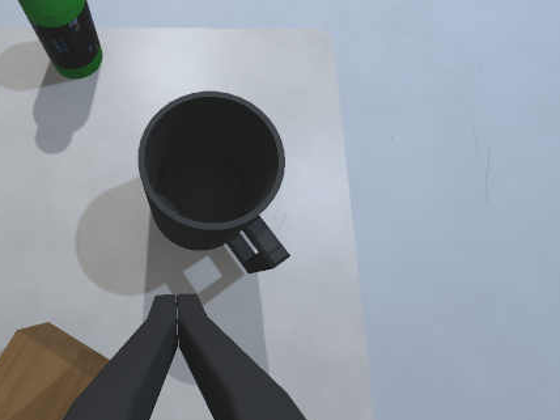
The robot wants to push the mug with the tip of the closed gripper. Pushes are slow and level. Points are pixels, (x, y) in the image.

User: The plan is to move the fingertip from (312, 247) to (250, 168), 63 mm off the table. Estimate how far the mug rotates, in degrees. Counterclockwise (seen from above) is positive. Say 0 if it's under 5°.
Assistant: 22
